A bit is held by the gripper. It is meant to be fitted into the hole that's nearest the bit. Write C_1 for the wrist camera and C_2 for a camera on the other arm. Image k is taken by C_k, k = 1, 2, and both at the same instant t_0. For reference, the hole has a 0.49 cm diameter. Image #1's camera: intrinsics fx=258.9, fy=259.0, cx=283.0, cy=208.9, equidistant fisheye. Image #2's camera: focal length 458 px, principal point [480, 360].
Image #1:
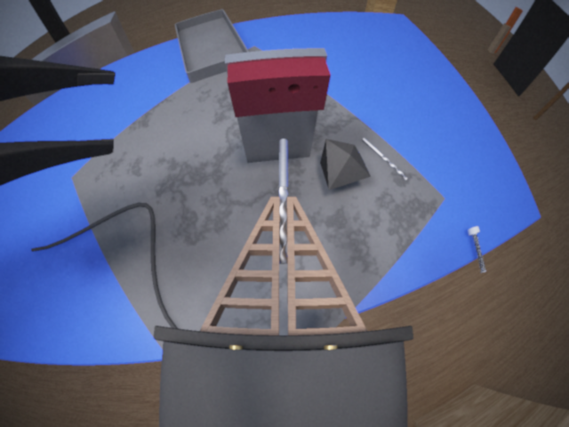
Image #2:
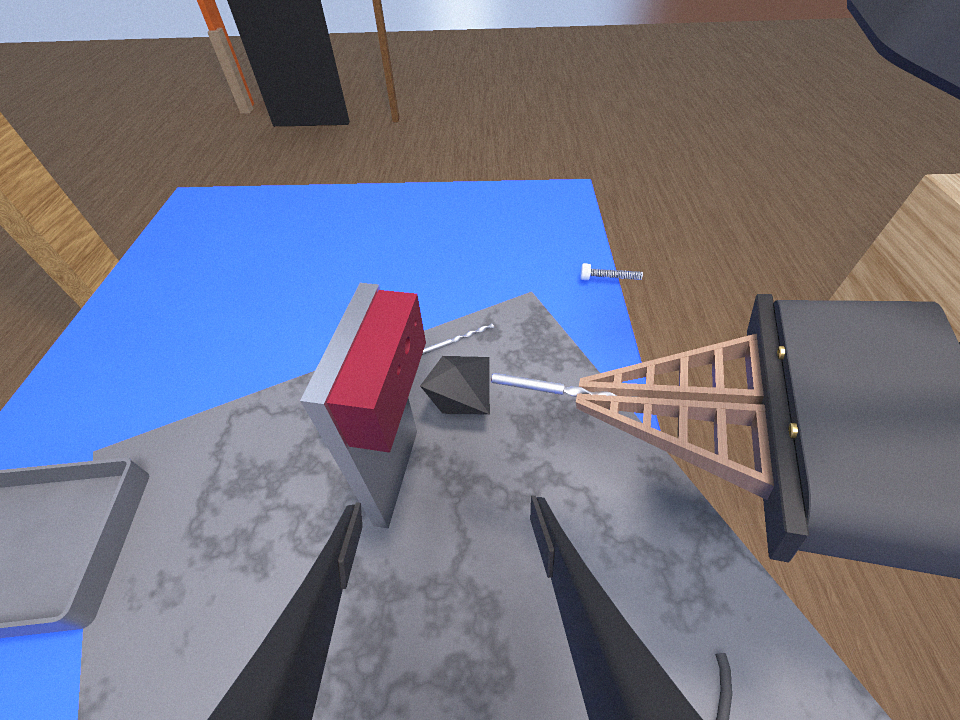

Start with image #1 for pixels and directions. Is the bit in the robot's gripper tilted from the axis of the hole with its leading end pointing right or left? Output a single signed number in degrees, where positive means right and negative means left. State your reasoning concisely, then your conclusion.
Leading end at [283, 140]
50 mm back along its center line: [283, 221]
If it were straight, that would be at [294, 223]
The difference has a component of 10.6 px left
At about 2.01 px/mm, that's 10.6 / 2.01 = 5.3 mm
Its rear end leans asin(5.3 / 50) = 6° that way, so its leading end points right
=> 6
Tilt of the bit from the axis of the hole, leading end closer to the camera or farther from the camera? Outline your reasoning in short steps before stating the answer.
If it were straight, the bit would be seen about 56° from end-on
It's seen about 51° from end-on
Its rear end leans 56 - 51 = 5° closer to the camera, so its leading end points farther from the camera
=> farther
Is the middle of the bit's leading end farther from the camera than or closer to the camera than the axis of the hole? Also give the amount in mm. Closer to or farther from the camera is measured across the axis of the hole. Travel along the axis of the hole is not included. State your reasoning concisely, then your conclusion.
Image #1: leading end at [283, 140], hole at [272, 90]
Image #2: leading end at [492, 377], hole at [398, 369]
Let g be the gap along the axis, d the offset away from image #1's camera, and s the offset to the right in image #1
s ≈ 2.7 mm
In image #1 it looks 30.2 mm out along the axis: 0.7 g + 0.72 d - 0.01 s = 30.2
In image #2 it looks 40.9 mm out along the axis: 0.96 g + 0.25 d + 0.16 s = 40.9
Solving: g = 41.8 mm, d = 1.3 mm
=> 1.3 mm farther
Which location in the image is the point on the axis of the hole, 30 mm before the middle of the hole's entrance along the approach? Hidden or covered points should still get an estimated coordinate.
[276, 124]
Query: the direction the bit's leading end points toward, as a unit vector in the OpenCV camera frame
[0.00, -0.91, 0.41]
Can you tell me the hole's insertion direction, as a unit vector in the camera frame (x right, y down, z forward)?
[-0.11, -0.94, 0.33]
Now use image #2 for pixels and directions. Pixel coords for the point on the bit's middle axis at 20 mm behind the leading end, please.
[536, 385]
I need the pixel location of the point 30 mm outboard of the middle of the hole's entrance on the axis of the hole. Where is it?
[464, 377]
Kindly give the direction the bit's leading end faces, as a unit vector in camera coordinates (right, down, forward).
[-0.95, -0.15, 0.26]
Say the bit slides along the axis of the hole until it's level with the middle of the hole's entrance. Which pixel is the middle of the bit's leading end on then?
[400, 366]
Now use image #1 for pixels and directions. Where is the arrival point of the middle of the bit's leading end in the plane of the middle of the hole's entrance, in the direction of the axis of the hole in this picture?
[276, 90]
